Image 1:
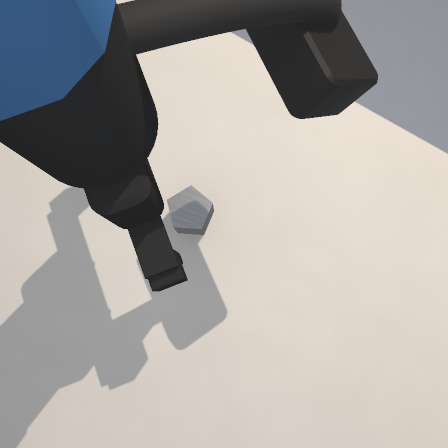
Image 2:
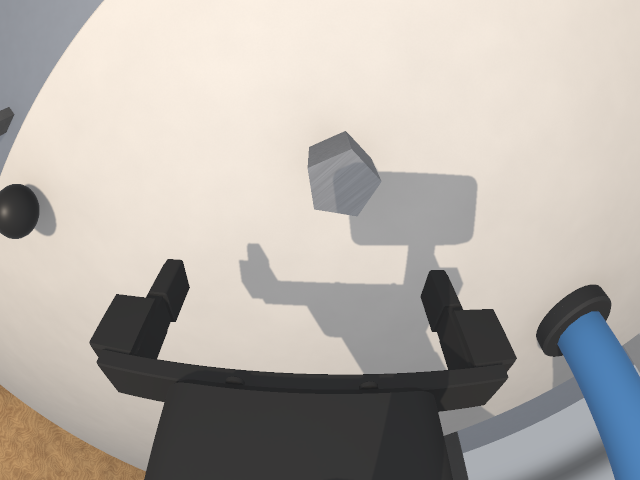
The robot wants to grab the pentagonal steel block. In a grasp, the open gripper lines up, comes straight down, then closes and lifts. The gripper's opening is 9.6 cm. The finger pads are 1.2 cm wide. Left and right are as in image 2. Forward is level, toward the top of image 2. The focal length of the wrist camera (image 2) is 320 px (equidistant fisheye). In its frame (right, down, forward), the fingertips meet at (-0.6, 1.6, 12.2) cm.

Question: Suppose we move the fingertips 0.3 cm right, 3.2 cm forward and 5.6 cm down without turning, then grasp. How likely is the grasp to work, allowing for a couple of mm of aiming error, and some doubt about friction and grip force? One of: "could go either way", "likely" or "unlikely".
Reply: likely

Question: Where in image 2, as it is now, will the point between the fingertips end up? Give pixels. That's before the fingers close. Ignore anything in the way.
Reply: (313, 152)

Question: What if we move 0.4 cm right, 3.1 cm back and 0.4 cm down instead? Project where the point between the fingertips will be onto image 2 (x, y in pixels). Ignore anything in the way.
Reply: (315, 325)

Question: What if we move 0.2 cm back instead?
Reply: (304, 284)
